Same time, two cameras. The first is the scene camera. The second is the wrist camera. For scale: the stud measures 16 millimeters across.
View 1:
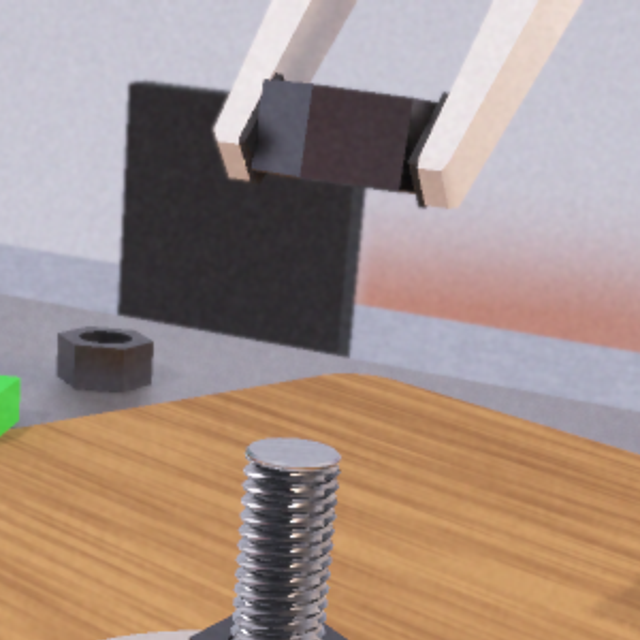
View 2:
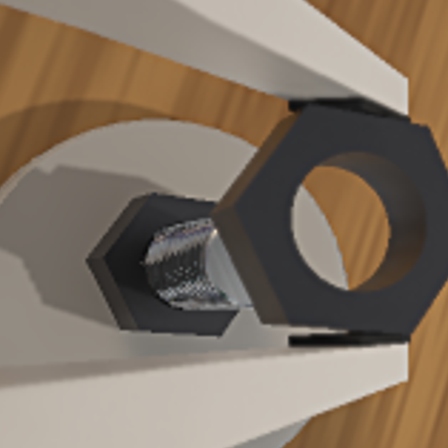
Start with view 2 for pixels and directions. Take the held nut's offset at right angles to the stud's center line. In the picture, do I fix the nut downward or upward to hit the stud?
Fix it downward in the picture.
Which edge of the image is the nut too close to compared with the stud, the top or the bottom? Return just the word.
top
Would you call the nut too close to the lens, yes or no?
Yes
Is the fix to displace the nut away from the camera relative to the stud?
Yes
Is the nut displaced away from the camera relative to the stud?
No
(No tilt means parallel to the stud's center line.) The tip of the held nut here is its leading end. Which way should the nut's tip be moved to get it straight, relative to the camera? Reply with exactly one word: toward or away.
toward
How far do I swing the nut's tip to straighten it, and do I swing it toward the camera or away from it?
7°, toward the camera
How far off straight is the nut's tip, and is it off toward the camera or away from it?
7°, away from the camera
